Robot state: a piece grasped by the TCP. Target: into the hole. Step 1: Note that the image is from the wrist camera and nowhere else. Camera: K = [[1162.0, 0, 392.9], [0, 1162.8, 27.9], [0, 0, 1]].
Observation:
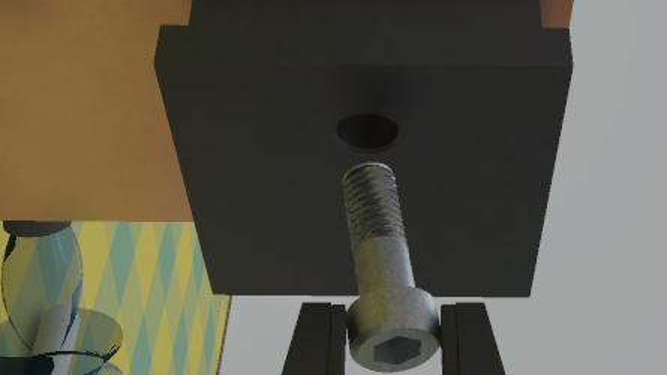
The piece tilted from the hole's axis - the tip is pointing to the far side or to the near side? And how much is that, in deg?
far side, 6°

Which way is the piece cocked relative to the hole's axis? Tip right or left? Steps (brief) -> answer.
Tip at (367, 177)
20 mm back along its center line: (387, 290)
If it were straight, that would be at (364, 299)
The difference has a component of 22.5 px right
At about 7.26 px/mm, that's 22.5 / 7.26 = 3.1 mm
Its tail end leans asin(3.1 / 20) = 9° that way, so its tip points left
Final answer: left

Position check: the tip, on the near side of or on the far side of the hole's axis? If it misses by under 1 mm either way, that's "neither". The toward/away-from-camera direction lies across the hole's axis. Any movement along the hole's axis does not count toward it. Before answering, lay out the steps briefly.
Tip at (367, 177), hole at (367, 134)
Gap along the axis ≈ 4.9 mm
Pushed straight in, it lands at (368, 150)
Its miss has a component of 16.0 px to the far side
Scale that way ≈ 3.78 px/mm
Offset = 16.0 / 3.78 = 4.2 mm
Final answer: far side

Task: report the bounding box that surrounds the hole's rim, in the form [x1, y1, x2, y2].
[336, 115, 397, 151]

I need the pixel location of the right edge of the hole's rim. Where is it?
(398, 134)

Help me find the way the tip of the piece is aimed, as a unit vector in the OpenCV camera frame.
[-0.15, -0.68, 0.71]
